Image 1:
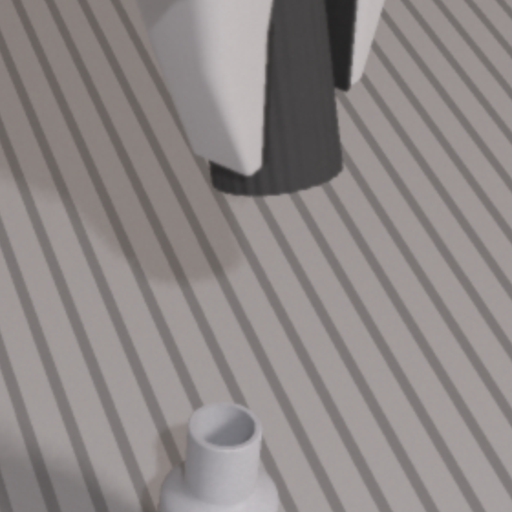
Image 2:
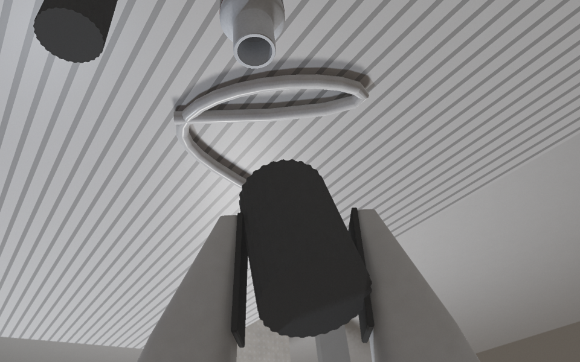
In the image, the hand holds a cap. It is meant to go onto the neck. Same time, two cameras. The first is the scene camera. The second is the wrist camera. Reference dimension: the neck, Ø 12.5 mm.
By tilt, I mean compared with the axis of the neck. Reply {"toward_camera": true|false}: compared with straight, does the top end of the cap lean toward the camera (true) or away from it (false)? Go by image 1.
{"toward_camera": false}
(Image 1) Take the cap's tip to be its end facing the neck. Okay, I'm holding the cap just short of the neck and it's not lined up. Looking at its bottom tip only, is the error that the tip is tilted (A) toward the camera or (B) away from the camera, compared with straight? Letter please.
A
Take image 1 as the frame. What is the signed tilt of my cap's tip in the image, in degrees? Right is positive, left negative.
12°
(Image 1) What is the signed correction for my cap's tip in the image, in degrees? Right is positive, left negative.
-12°
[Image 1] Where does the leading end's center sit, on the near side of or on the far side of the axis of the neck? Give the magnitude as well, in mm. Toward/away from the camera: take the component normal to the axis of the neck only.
1.8 mm to the far side
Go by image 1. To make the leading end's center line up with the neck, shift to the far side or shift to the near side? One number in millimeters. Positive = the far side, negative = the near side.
-1.8
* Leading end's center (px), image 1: [277, 174]
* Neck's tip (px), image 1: [224, 425]
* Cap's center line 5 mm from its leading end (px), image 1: [273, 143]
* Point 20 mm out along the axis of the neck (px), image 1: [232, 333]
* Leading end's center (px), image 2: [282, 196]
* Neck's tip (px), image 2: [254, 51]
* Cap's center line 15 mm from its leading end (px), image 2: [297, 241]
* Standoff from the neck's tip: 49.8 mm
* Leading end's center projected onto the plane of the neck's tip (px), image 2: [269, 59]
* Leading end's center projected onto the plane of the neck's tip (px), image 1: [254, 421]
